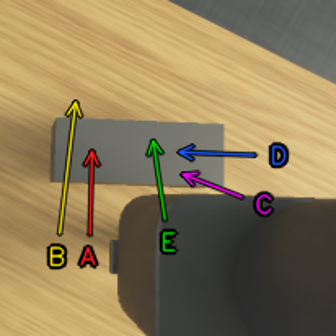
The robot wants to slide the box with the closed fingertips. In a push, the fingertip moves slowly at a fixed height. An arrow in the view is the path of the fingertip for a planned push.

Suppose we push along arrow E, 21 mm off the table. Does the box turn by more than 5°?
Yes
